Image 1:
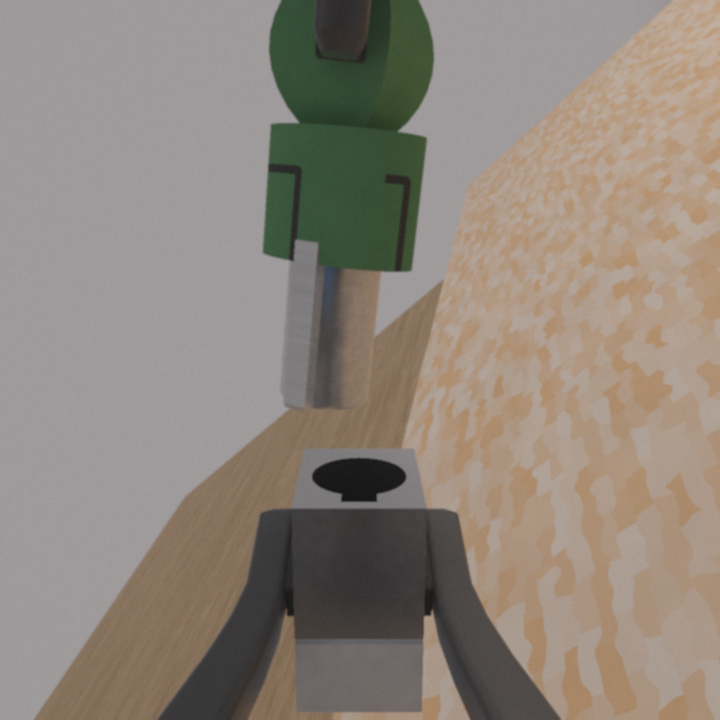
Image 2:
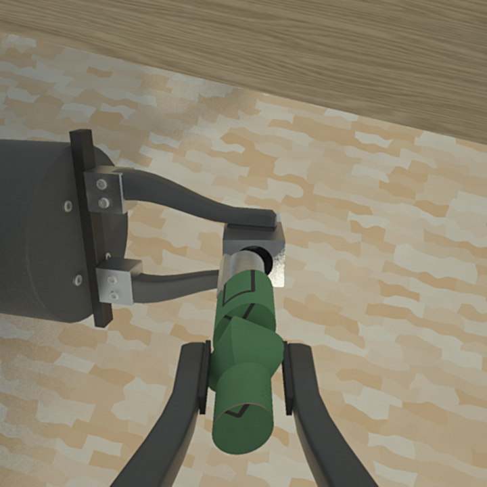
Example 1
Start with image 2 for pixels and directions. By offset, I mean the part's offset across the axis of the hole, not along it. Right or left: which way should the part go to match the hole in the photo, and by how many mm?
Right, 3.2 mm
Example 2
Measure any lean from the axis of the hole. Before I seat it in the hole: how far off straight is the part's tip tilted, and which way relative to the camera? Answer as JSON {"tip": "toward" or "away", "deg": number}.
{"tip": "toward", "deg": 6}
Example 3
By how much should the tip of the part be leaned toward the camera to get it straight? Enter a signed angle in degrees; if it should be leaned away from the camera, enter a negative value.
-6°
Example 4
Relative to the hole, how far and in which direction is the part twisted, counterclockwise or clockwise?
It's twisted 26° clockwise.
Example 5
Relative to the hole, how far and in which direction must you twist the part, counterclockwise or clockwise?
Twist it 26° counterclockwise.
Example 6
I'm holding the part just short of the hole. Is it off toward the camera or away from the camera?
It's off toward the camera.
